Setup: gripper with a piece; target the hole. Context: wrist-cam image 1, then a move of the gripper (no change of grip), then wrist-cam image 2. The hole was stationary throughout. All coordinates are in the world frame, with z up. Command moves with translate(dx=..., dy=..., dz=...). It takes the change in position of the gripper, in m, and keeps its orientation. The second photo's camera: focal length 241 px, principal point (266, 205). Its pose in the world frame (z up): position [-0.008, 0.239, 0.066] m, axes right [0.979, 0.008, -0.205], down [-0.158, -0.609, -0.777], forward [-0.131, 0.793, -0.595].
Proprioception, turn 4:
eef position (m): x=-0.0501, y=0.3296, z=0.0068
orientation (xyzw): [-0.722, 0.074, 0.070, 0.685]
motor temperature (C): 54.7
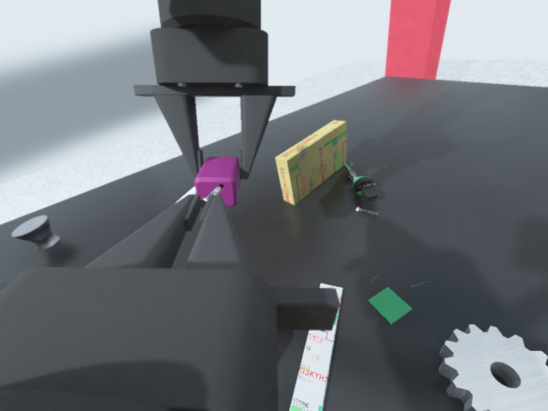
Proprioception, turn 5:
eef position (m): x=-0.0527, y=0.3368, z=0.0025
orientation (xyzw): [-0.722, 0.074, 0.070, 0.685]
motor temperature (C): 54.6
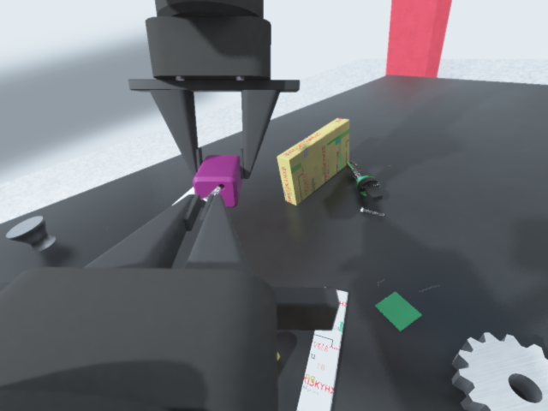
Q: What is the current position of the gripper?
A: x=-0.0527, y=0.3368, z=0.0025

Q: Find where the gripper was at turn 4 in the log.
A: x=-0.0501, y=0.3296, z=0.0068

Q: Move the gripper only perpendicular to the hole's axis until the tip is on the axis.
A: translate(dx=-0.0004, dy=-0.0002, dz=-0.0029)
